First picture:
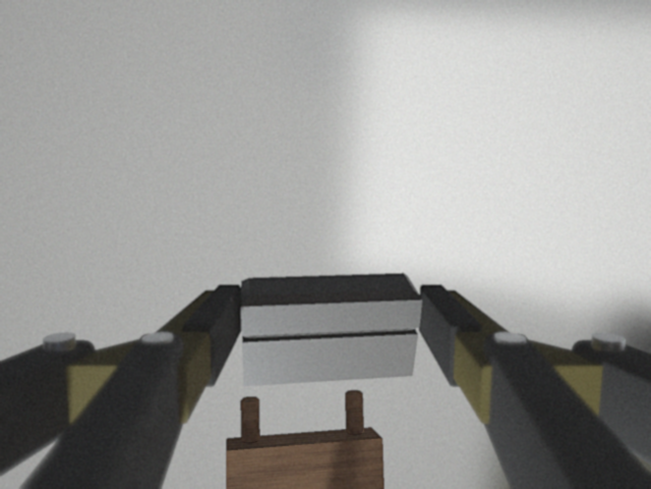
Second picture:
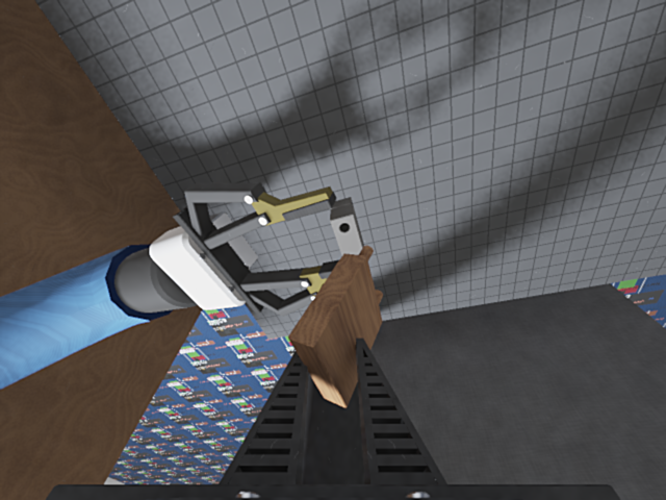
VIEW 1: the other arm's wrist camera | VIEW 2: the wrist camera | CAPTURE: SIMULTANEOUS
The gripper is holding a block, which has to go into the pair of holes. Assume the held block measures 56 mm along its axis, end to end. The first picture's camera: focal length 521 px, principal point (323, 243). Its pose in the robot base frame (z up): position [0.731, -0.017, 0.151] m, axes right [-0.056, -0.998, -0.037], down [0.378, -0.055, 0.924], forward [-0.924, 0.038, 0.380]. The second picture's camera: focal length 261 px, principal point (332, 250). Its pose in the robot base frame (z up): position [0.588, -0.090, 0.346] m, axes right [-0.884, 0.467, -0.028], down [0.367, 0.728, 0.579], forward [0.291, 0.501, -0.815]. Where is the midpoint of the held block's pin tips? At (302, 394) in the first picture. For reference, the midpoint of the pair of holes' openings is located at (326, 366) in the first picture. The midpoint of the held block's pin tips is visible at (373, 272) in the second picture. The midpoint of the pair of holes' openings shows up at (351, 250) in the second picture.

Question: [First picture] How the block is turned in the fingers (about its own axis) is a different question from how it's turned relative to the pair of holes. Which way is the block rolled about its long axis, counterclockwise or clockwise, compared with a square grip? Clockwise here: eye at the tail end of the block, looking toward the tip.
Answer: Counterclockwise

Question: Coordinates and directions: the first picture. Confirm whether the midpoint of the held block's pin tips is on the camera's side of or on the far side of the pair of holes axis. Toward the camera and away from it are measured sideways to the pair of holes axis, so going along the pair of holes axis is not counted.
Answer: Far side

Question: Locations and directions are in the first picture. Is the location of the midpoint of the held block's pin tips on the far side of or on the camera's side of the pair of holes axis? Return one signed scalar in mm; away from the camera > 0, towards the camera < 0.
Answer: 8.3

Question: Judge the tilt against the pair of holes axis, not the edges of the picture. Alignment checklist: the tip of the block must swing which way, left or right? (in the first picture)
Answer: right

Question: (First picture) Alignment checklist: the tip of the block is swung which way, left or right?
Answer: left

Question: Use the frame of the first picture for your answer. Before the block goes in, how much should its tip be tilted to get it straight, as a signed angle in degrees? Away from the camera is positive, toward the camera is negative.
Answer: -28°
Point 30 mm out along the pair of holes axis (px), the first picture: (321, 455)
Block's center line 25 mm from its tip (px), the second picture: (353, 311)
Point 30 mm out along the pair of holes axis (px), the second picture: (355, 288)
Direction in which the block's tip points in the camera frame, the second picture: [0.45, -0.62, 0.64]
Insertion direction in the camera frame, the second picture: [0.00, -0.57, 0.82]
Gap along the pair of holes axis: 16.1 mm
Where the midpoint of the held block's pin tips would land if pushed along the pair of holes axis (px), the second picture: (370, 253)
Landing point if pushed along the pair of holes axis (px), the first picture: (304, 346)
